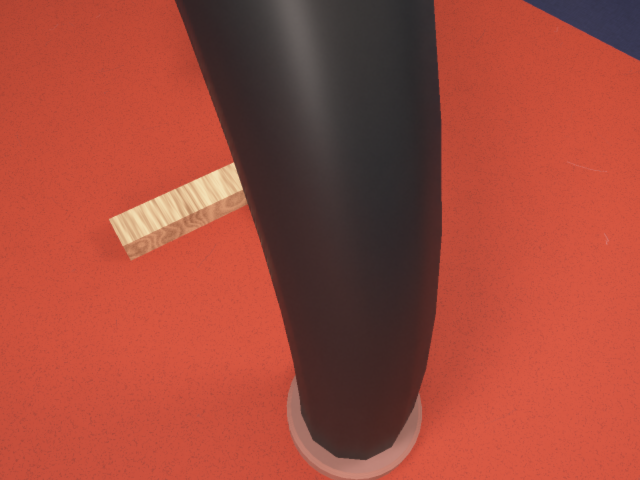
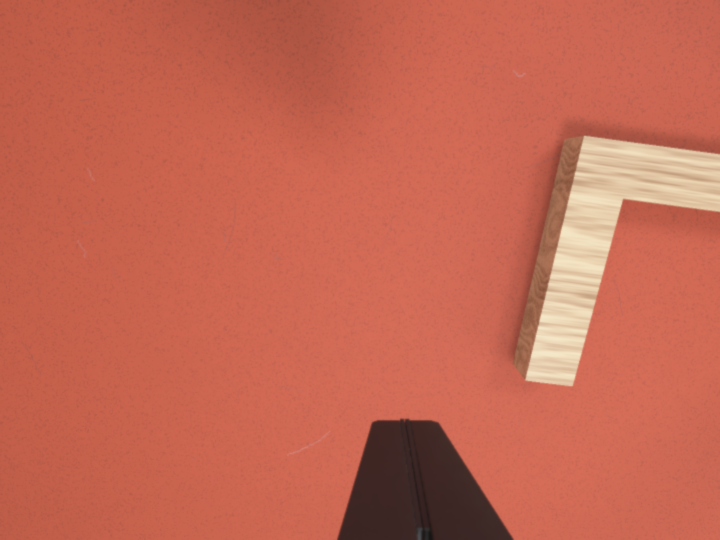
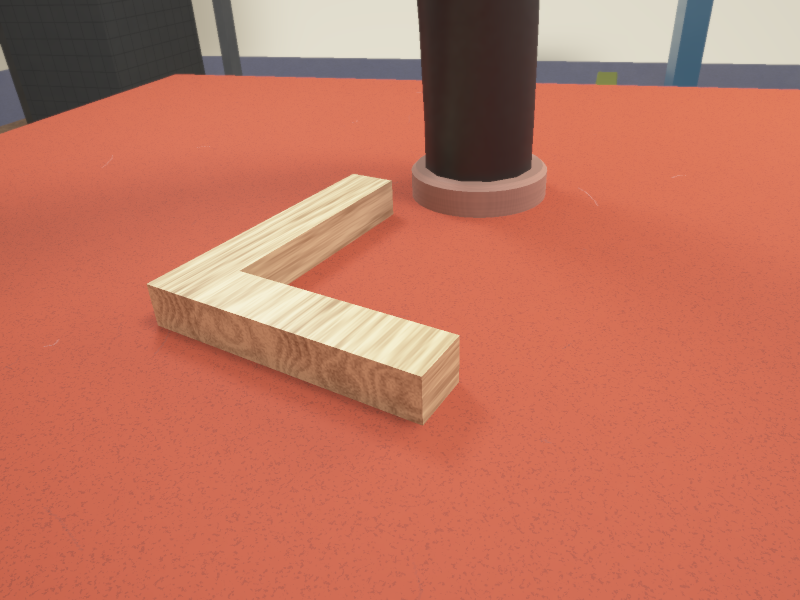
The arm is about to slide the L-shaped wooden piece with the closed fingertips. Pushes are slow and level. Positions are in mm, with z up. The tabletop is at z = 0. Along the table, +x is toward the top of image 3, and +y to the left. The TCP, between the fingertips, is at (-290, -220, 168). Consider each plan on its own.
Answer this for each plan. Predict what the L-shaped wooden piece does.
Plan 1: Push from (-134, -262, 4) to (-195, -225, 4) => It slides along with almost no turn.
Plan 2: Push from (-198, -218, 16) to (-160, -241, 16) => It slides along with almost no turn.
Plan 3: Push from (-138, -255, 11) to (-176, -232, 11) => It slides along with almost no turn.
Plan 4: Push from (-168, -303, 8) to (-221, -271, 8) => It slides, and turns clockwise by about 25° (seen from above).
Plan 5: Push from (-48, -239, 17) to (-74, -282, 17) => It slides, and turns clockwise by about 15° (seen from above).
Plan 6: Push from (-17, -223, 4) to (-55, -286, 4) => It slides, and turns clockwise by about 15° (seen from above).
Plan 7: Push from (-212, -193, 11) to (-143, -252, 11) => It slides along with almost no turn.
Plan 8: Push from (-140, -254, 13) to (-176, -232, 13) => It slides along with almost no turn.
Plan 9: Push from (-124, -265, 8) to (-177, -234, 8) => It slides along with almost no turn.
